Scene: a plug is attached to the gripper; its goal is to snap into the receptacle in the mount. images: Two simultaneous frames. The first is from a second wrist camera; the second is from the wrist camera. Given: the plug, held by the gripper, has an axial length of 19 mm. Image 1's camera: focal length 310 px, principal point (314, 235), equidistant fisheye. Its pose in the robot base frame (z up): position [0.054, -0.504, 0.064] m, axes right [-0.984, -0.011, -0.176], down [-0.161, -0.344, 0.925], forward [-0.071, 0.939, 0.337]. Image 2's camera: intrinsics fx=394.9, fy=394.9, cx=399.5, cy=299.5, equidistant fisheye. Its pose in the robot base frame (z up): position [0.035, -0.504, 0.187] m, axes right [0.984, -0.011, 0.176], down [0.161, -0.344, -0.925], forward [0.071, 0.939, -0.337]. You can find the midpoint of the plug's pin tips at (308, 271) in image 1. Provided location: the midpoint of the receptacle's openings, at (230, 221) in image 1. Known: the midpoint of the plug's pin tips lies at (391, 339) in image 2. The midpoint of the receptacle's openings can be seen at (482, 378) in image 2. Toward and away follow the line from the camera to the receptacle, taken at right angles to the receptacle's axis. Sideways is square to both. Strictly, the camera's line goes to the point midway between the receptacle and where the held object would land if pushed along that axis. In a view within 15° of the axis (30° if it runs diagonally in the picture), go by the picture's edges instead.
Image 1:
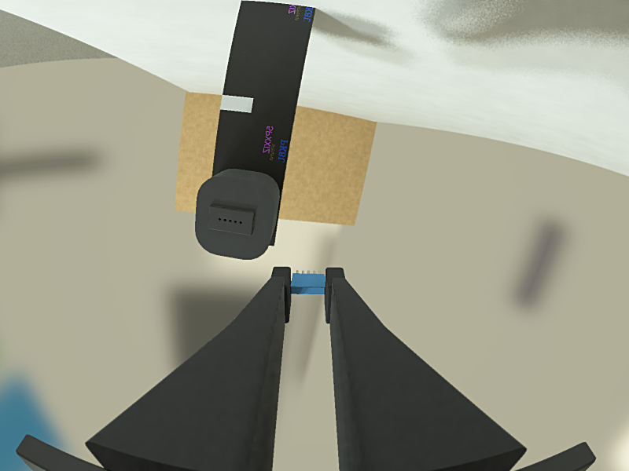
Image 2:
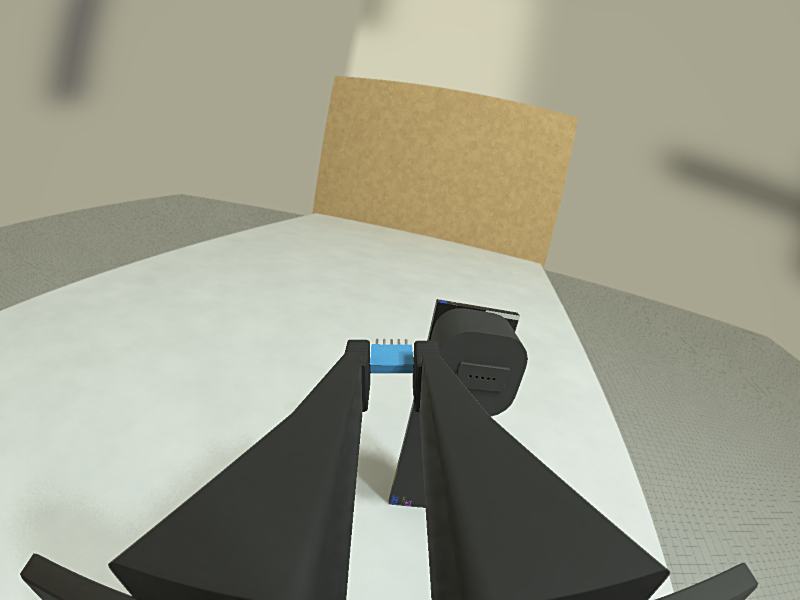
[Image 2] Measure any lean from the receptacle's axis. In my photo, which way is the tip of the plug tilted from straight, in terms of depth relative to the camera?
Toward the camera
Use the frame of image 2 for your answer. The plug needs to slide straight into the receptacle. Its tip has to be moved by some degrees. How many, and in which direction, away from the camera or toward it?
3 degrees, away from the camera.
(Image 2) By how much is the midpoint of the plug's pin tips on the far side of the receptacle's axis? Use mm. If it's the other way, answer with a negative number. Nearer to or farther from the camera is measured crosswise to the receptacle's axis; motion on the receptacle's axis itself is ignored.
-29
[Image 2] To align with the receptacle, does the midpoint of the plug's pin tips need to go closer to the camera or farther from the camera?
farther
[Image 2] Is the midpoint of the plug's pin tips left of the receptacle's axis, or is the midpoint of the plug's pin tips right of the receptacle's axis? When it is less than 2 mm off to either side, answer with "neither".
left
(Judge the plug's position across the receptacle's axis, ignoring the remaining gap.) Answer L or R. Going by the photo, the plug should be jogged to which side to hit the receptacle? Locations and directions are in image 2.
R
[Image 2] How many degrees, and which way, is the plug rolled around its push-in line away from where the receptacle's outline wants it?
9° counterclockwise.
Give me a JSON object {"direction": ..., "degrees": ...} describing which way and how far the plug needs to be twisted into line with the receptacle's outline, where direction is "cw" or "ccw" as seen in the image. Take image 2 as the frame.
{"direction": "cw", "degrees": 9}
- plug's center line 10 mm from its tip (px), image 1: (308, 280)
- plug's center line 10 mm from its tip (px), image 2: (391, 354)
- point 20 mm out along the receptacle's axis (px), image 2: (492, 406)
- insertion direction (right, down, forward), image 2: [-0.01, -0.34, 0.94]
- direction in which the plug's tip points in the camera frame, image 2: [-0.02, -0.39, 0.92]
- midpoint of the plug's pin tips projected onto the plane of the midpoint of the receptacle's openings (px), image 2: (391, 330)
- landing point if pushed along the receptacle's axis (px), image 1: (308, 263)
